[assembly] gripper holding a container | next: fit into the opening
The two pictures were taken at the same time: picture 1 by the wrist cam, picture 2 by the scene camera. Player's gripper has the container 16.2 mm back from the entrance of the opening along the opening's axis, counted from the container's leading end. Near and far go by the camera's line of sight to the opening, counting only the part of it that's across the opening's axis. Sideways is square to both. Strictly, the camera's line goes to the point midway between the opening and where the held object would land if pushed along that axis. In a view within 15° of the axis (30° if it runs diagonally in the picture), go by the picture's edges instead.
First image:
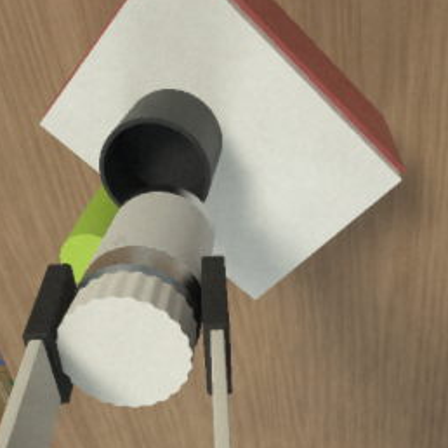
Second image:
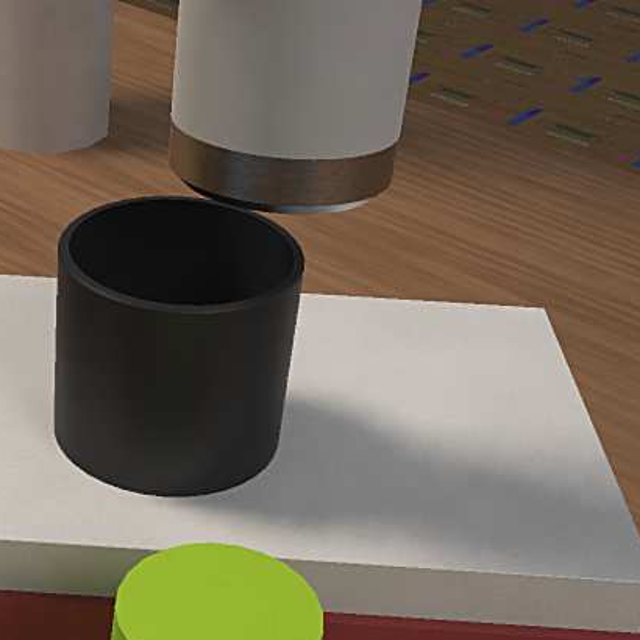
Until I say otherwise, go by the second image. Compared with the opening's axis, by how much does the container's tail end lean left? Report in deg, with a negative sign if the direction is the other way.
0
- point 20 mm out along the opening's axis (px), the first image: (141,198)
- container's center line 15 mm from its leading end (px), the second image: (289,83)
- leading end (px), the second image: (278,178)
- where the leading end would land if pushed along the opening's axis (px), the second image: (266,270)
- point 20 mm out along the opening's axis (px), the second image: (190,136)
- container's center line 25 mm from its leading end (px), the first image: (154,262)
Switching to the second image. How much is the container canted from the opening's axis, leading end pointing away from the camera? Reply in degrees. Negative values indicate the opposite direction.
-5
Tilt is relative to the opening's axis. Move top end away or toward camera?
toward
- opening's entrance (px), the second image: (181,248)
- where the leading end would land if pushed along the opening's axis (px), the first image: (174,209)
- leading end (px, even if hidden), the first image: (165,229)
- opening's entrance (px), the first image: (154,174)
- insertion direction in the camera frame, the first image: [0.10, -0.55, 0.83]
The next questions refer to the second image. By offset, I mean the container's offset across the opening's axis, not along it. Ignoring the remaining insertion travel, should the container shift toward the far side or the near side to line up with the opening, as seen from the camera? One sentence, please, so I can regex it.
It should shift toward the far side.
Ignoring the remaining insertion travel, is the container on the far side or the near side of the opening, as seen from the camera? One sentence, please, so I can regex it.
It is on the near side.
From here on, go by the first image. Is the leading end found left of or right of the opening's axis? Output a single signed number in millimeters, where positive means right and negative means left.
12.0
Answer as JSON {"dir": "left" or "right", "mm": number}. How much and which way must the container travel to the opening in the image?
{"dir": "left", "mm": 12.0}
